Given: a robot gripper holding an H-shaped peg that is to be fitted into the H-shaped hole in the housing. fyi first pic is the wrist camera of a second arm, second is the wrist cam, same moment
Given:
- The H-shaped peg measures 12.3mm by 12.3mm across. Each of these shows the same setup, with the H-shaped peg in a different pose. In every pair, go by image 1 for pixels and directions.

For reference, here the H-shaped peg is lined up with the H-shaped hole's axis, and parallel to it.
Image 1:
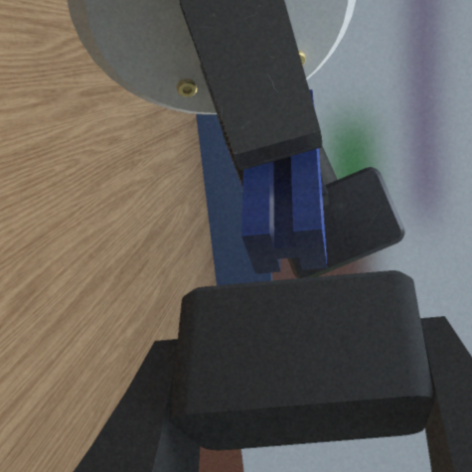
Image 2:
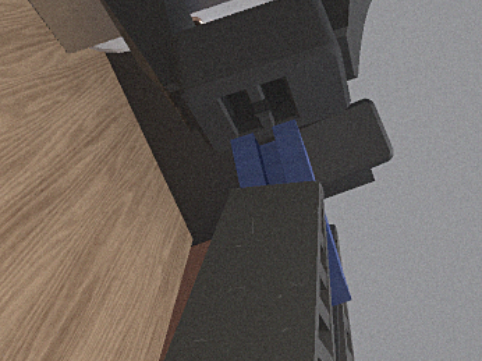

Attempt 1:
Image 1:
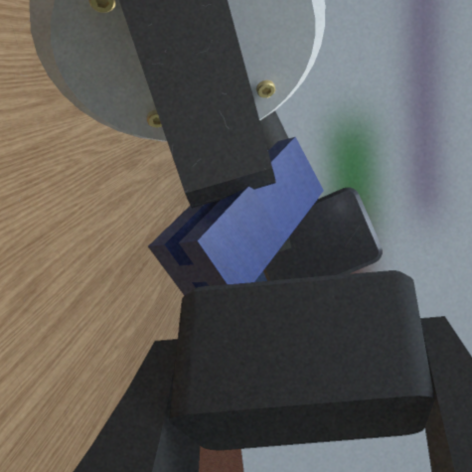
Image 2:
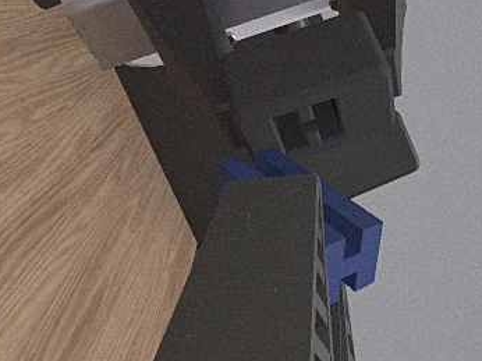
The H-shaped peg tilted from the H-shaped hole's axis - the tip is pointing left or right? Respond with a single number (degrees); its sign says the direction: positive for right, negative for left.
-31
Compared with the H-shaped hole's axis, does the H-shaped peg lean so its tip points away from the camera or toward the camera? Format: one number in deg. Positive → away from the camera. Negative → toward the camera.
-10
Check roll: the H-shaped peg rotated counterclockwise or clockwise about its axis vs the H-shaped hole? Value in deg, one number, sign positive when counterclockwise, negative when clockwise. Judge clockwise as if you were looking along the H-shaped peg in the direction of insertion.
-27
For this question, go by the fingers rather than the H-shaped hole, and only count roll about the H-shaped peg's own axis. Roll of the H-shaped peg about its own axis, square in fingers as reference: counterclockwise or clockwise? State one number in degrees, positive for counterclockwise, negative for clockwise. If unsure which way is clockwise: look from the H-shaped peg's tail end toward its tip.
-31
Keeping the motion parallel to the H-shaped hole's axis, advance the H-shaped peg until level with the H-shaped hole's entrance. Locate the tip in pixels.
x=188, y=316

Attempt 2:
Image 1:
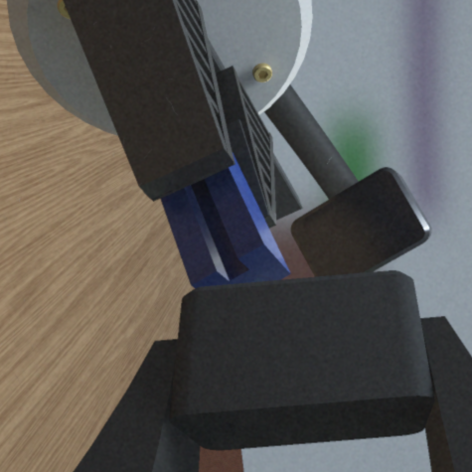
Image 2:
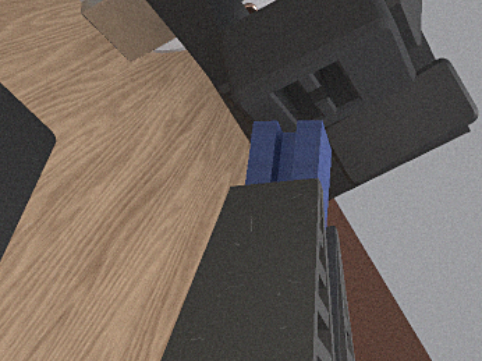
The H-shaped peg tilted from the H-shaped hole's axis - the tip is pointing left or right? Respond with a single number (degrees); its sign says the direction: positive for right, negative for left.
21
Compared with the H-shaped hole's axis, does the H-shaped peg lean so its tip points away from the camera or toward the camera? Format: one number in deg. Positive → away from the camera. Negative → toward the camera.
-3
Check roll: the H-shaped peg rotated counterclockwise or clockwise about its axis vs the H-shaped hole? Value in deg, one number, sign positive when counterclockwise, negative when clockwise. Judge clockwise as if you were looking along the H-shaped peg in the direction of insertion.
-13
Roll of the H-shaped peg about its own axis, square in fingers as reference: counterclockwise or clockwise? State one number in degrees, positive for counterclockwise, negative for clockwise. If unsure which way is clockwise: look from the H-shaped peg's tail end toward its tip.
-1
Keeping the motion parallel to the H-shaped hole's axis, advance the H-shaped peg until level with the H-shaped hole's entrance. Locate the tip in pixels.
x=243, y=311

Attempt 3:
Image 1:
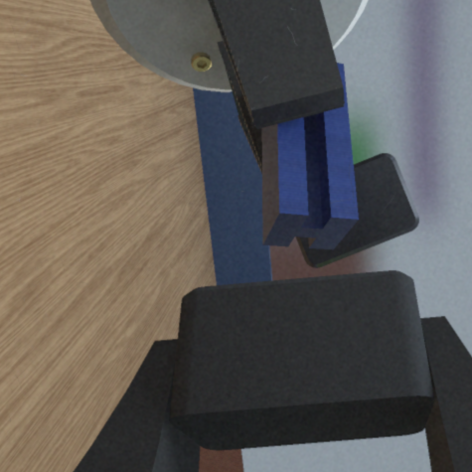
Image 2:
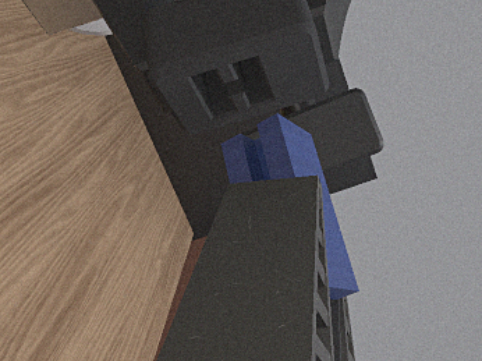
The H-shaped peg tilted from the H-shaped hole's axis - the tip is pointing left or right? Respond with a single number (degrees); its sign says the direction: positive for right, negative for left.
0
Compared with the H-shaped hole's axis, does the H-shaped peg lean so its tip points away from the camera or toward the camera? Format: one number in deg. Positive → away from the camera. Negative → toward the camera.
9
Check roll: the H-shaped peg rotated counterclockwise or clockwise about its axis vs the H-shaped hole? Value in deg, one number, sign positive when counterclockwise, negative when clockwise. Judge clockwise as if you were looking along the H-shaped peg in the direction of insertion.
21
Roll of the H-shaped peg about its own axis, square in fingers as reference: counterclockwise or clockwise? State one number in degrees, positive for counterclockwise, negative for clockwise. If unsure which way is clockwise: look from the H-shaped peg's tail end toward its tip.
21
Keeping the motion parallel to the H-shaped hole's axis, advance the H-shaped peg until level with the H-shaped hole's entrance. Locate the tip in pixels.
x=312, y=299

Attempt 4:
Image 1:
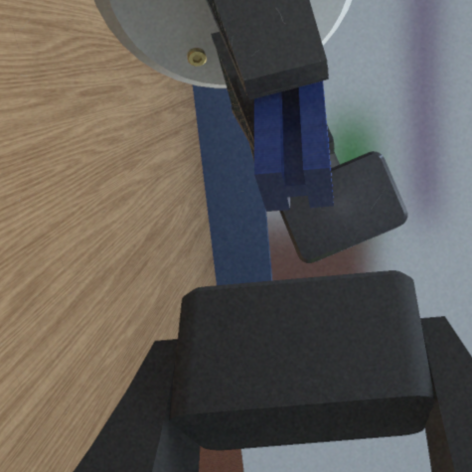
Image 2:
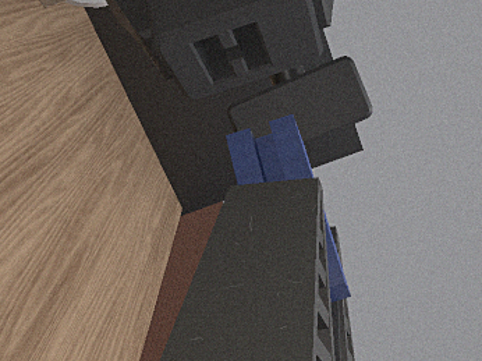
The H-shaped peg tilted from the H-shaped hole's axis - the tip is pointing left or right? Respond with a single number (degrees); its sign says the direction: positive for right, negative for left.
0
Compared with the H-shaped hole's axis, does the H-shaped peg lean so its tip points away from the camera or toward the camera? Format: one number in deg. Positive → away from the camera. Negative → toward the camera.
5
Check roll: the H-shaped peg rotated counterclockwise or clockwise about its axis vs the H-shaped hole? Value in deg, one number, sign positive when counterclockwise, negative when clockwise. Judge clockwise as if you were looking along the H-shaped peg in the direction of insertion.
0
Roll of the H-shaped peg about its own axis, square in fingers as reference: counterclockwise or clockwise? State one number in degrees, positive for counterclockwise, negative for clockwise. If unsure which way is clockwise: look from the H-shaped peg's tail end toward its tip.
0
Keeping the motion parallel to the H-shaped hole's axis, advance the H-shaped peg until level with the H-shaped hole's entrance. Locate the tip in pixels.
x=300, y=304
